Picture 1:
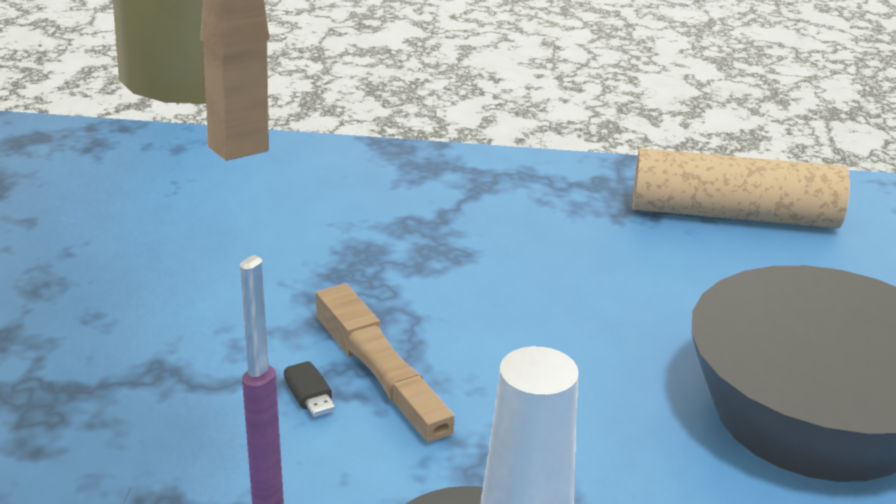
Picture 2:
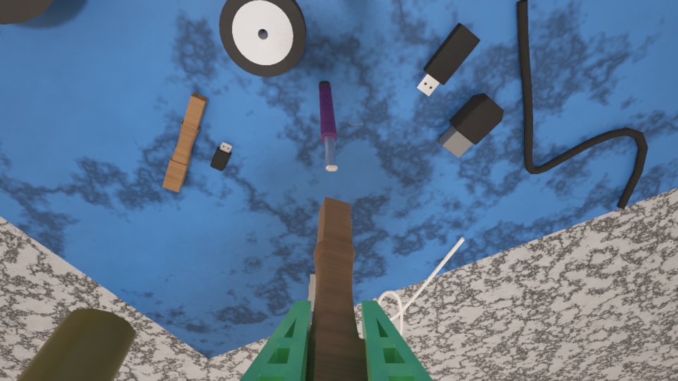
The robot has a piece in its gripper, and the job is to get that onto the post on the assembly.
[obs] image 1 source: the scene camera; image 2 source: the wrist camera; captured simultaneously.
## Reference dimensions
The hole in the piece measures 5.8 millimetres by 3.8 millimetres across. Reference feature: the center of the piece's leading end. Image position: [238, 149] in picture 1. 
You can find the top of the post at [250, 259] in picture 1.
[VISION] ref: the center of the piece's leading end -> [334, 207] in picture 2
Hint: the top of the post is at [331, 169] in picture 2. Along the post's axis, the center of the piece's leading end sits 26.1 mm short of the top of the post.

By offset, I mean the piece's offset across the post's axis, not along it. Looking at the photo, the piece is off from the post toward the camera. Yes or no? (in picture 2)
No
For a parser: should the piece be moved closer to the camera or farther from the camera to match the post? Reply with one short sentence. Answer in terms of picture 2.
It should be moved closer to the camera.
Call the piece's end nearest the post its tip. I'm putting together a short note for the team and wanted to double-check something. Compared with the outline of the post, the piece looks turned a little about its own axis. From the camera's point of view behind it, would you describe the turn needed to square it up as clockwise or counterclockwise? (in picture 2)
Counterclockwise
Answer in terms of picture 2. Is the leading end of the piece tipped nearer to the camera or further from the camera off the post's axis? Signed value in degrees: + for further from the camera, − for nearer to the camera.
0
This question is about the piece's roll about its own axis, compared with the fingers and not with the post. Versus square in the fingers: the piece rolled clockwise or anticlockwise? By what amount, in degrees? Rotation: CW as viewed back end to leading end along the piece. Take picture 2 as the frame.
20° clockwise
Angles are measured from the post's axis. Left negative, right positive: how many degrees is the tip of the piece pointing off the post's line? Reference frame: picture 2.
3°
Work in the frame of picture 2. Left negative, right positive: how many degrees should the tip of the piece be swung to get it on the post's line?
-3°
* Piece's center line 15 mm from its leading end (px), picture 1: [236, 80]
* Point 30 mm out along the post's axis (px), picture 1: [241, 134]
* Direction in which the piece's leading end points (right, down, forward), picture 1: [-0.06, 0.87, 0.48]
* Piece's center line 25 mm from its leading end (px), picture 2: [334, 255]
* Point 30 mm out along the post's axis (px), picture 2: [335, 211]
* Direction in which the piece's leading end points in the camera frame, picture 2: [-0.01, -0.57, 0.82]
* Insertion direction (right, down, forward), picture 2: [-0.06, -0.57, 0.82]
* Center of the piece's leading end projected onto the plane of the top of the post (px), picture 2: [331, 171]
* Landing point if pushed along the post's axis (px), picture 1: [246, 257]
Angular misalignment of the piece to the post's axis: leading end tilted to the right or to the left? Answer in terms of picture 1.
Left
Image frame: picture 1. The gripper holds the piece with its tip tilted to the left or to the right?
The tip is tilted to the left.
